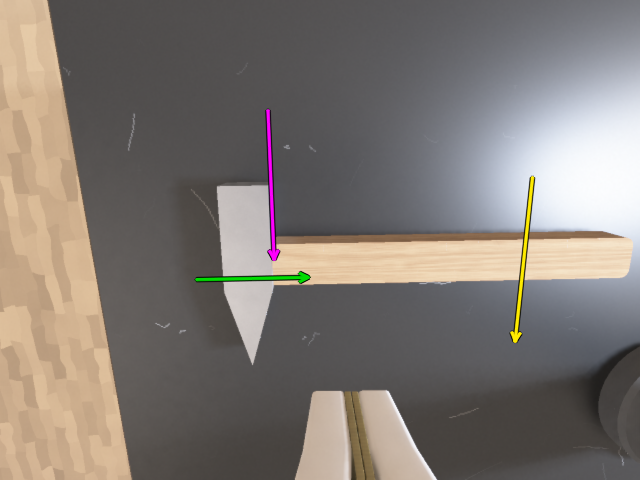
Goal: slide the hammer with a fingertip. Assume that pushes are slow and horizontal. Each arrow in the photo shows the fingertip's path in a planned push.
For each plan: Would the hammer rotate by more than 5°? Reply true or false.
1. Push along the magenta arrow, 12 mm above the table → false
